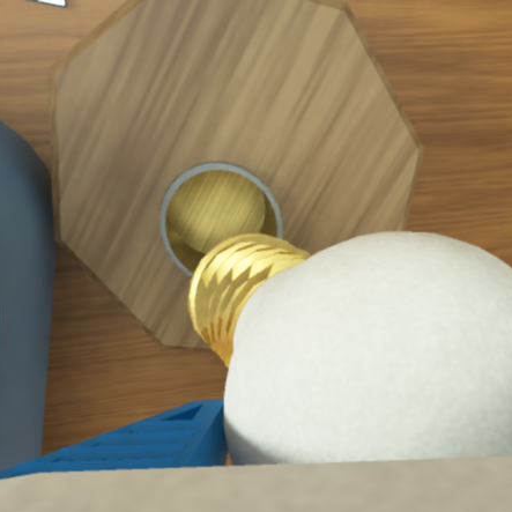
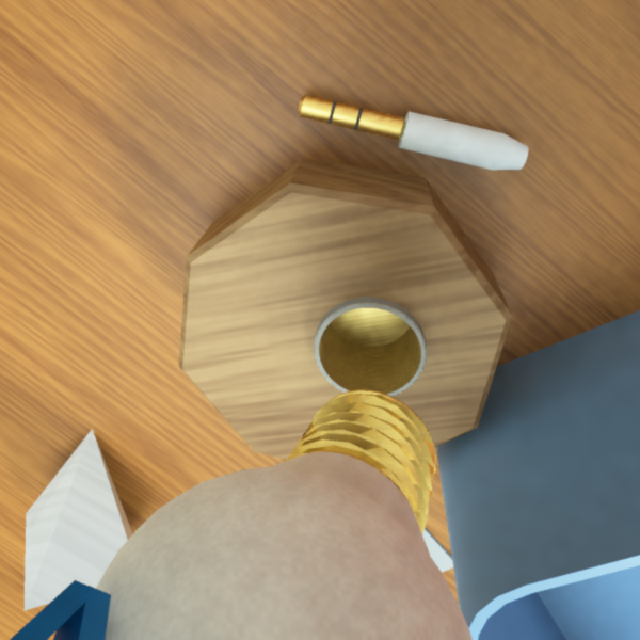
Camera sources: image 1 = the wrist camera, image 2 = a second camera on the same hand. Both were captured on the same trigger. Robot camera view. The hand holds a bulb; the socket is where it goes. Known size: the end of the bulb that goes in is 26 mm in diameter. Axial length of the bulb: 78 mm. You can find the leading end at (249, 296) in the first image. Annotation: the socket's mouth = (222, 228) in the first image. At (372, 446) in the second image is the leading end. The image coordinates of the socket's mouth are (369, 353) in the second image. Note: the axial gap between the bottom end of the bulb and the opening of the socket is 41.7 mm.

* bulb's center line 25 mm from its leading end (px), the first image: (304, 338)
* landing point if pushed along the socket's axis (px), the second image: (372, 339)
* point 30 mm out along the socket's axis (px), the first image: (231, 262)
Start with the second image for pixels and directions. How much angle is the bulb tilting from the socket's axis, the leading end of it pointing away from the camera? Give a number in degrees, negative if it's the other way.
+11
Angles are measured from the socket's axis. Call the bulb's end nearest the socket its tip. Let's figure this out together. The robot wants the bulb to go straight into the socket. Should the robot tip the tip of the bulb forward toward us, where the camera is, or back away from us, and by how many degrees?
Forward toward us, 11 degrees.
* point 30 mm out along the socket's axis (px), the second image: (368, 425)
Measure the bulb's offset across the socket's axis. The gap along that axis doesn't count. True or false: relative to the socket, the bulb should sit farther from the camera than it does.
True
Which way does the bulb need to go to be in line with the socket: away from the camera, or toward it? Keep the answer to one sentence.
It needs to go away from the camera.
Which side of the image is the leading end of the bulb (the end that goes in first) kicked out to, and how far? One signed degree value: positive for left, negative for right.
-12°
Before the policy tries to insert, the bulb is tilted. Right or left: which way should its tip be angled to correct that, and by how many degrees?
Left, 12 degrees
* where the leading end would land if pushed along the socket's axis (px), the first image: (233, 243)
